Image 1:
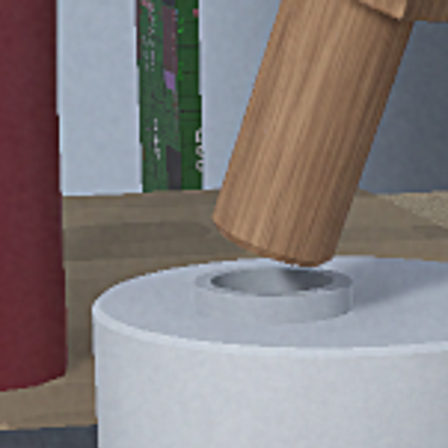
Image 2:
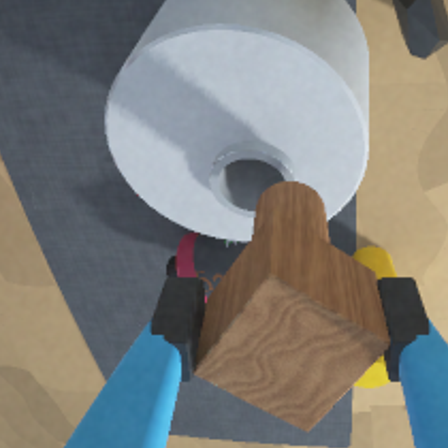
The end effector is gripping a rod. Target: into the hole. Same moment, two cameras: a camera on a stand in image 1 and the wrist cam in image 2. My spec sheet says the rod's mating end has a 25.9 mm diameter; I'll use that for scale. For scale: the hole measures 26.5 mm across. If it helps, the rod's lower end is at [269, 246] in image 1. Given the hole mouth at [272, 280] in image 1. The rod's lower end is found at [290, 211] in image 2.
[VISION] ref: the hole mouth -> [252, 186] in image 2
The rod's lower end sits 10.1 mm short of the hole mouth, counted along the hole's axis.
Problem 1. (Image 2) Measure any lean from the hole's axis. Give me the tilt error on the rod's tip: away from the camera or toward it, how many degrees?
Away from the camera, 19°

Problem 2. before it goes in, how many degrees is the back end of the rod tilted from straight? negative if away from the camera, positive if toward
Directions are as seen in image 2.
+19°

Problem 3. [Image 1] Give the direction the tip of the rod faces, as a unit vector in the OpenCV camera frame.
[-0.33, 0.86, 0.40]

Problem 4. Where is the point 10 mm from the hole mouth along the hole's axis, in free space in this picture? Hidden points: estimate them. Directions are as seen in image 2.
[248, 203]

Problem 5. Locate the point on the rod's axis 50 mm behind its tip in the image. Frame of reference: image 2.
[290, 280]

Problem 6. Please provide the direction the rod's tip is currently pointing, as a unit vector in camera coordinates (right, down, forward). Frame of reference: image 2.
[0.00, -0.39, 0.92]

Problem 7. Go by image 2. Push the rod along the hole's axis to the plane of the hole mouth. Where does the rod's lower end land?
[293, 193]

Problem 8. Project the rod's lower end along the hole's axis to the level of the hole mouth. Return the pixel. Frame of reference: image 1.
[270, 295]

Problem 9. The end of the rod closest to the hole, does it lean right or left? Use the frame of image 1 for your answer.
It leans left.
